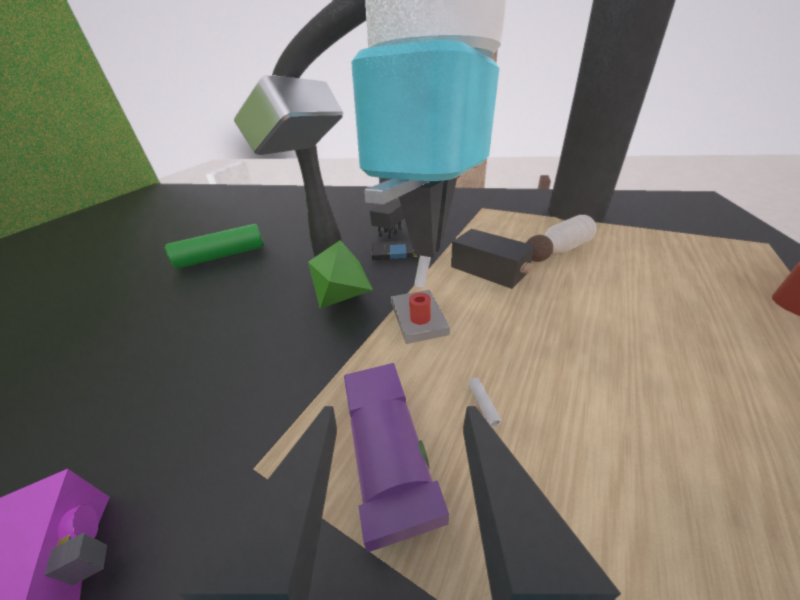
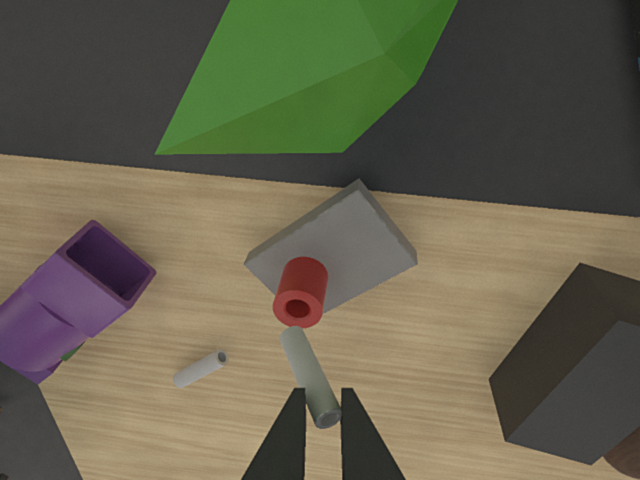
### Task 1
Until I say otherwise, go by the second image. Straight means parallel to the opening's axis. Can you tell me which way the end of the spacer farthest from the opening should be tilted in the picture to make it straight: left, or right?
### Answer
Left
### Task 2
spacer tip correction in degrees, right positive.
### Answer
28
